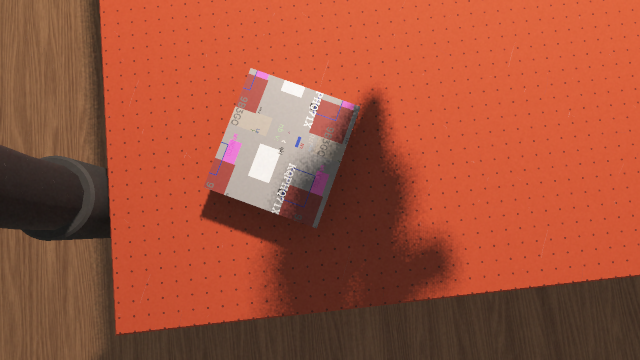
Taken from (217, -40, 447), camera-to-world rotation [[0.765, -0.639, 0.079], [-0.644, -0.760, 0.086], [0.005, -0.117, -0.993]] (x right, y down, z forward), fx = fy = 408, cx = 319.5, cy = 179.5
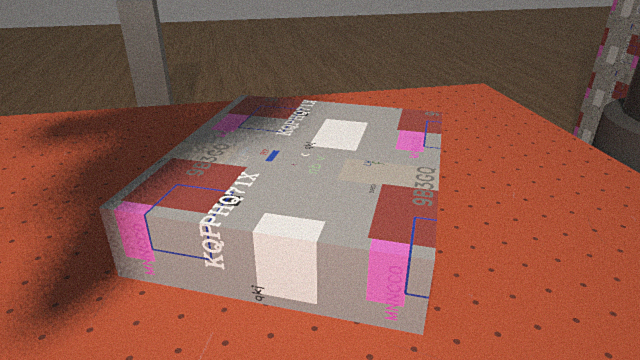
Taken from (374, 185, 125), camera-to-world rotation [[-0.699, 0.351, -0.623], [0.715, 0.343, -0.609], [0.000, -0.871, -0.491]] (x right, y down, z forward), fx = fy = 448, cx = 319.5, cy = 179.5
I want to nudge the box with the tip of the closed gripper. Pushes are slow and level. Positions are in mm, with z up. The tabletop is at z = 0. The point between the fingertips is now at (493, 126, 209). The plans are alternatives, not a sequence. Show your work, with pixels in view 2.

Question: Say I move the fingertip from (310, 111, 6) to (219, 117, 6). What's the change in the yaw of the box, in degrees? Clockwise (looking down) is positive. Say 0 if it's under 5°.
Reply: Center of mass: (306, 180)
Path: (295, 352) to (455, 237)
Looking along the push, its line passes 68 mm right of the center of mass.
Pushing on the right turns it counterclockwise.
Answer: -37

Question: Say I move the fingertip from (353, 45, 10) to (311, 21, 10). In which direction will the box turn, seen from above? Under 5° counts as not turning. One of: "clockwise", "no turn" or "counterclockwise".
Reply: Center of mass: (306, 180)
Path: (75, 307) to (153, 228)
Looking along the push, its line passes 57 mm left of the center of mass.
Pushing on the left turns it clockwise.
Answer: clockwise

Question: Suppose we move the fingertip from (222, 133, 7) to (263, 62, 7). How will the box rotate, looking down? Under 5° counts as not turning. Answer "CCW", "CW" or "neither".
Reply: Center of mass: (306, 180)
Path: (487, 256) to (297, 227)
Looking along the push, its line passes 25 mm left of the center of mass.
Pushing on the left turns it clockwise.
Answer: CW
